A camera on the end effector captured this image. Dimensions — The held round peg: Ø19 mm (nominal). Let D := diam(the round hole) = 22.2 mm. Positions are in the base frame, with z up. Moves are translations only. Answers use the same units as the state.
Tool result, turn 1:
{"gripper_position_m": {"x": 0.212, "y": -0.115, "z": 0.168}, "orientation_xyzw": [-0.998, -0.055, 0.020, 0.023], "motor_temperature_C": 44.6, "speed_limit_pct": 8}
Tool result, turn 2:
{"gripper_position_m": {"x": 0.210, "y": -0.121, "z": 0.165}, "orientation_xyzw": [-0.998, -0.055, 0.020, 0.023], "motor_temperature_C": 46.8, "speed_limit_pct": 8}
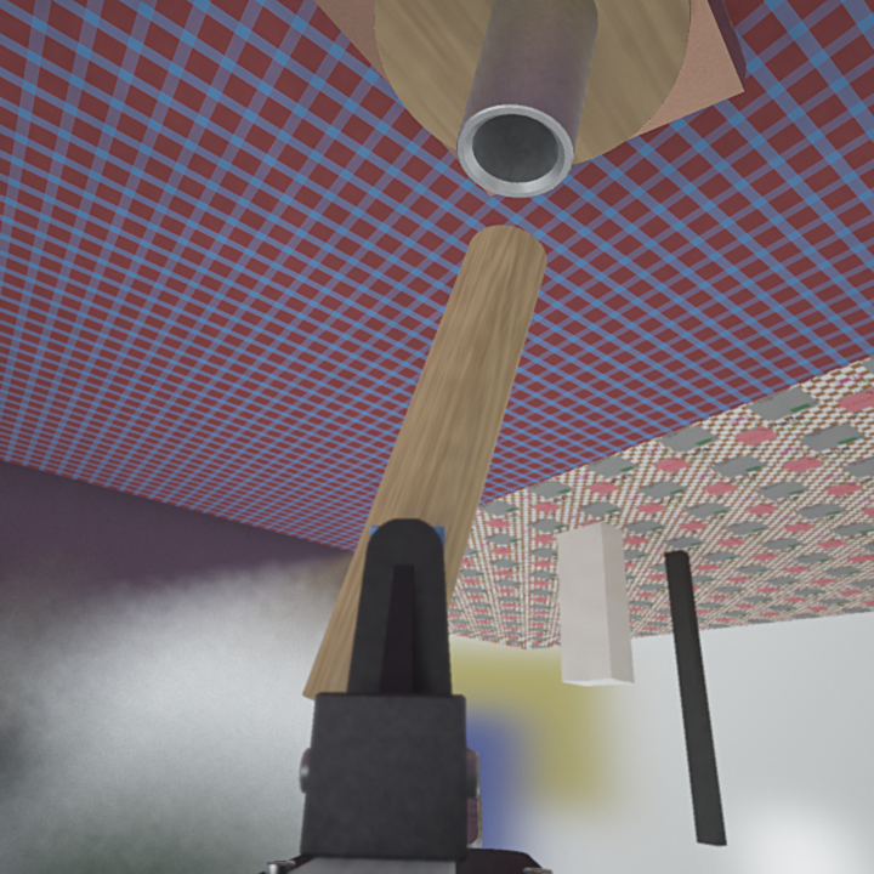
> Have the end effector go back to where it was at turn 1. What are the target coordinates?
{"x": 0.212, "y": -0.115, "z": 0.168}
